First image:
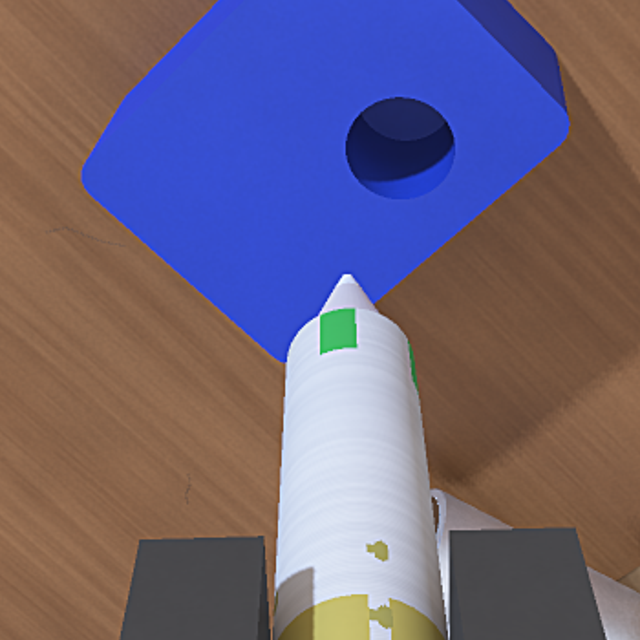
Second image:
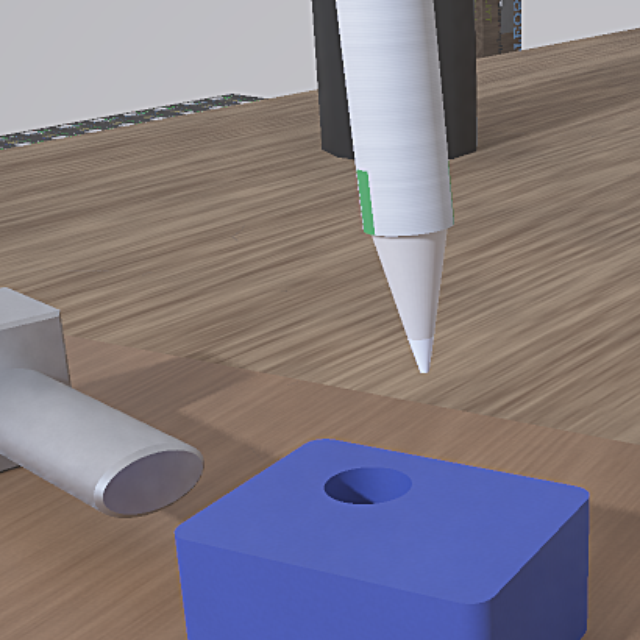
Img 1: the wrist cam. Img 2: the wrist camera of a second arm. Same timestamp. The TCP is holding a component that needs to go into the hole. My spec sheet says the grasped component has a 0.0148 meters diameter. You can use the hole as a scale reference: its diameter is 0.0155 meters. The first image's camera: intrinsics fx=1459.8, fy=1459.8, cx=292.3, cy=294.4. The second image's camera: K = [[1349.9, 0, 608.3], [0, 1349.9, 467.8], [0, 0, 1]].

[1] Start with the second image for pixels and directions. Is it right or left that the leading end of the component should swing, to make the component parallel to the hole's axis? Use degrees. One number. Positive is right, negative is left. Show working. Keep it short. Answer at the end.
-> Leading end at [424, 371]
50 mm back along its center line: [392, 67]
If it were straight, that would be at [413, 69]
The difference has a component of 21.3 px left
At about 6.47 px/mm, that's 21.3 / 6.47 = 3.3 mm
Its tail end leans asin(3.3 / 50) = 4° that way, so its leading end points right
Answer: -4
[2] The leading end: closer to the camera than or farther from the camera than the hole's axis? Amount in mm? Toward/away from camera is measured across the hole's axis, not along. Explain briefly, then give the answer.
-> The second image: leading end at [424, 371], hole at [368, 485]
The first image: leading end at [347, 279], hole at [400, 149]
Let g be the gap along the axis, d the offset away from the second image's camera, and s the offset to the right in the second image
s ≈ 10.6 mm
In the second image it looks 18.8 mm out along the axis: 0.91 g + 0.42 d - 0.01 s = 18.8
In the first image it looks -5.1 mm across the axis (right is positive): 0.99 d - 0.16 s = -5.1
Solving: g = 22.4 mm, d = -3.4 mm
Answer: Closer, 3.4 mm
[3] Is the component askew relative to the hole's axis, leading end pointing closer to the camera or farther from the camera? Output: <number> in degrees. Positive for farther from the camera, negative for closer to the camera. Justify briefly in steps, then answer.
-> If it were straight, the component would be seen about 70° from end-on
It's seen about 73° from end-on
Its tail end leans 73 - 70 = 3° farther from the camera, so its leading end points closer to the camera
Answer: -3
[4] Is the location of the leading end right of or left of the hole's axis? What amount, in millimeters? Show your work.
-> Leading end at [424, 371], hole at [368, 485]
Gap along the axis ≈ 22.5 mm
Pushed straight in, it lands at [429, 490]
Its miss has a component of 60.5 px right
Scale that way ≈ 5.69 px/mm
Offset = 60.5 / 5.69 = 10.6 mm
Answer: Right, 10.6 mm
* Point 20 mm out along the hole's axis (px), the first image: [394, 206]
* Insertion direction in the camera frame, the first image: [0.10, -0.46, 0.88]
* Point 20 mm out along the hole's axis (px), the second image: [362, 380]
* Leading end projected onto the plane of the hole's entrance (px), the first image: [358, 209]
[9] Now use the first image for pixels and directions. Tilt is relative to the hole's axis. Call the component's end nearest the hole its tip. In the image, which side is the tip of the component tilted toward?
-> Left
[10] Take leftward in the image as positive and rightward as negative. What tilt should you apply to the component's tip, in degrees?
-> -4°
